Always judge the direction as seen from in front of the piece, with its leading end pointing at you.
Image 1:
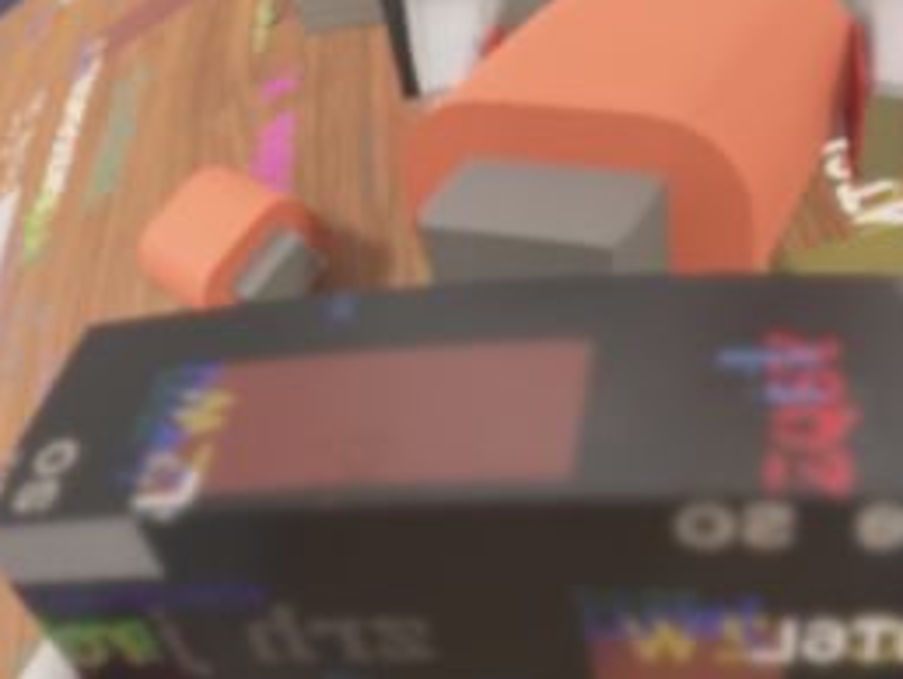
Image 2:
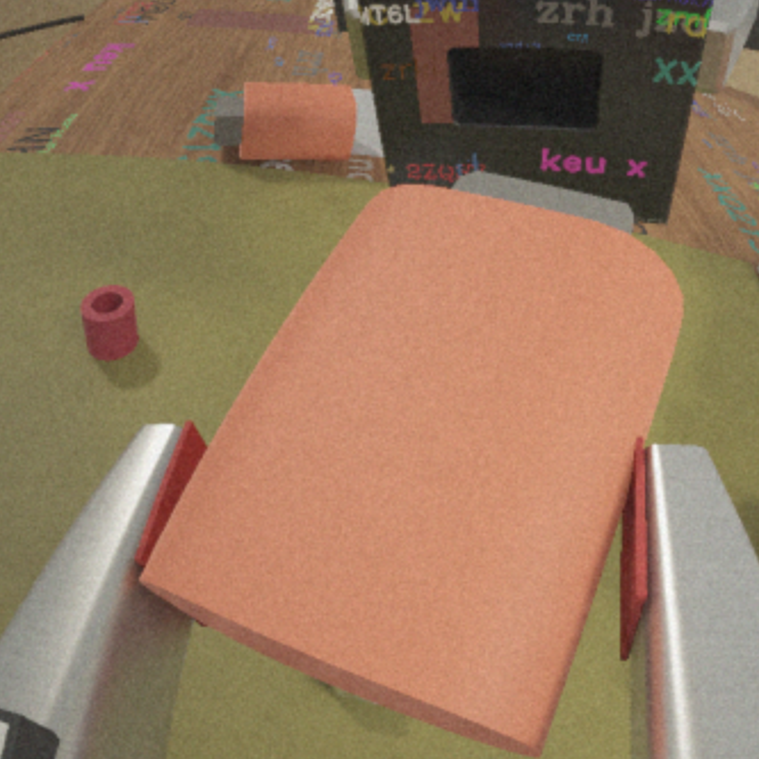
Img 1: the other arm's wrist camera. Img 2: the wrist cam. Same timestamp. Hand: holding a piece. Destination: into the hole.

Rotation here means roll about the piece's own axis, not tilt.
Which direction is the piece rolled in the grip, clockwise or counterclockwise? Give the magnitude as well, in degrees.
Counterclockwise, 0.1 degrees
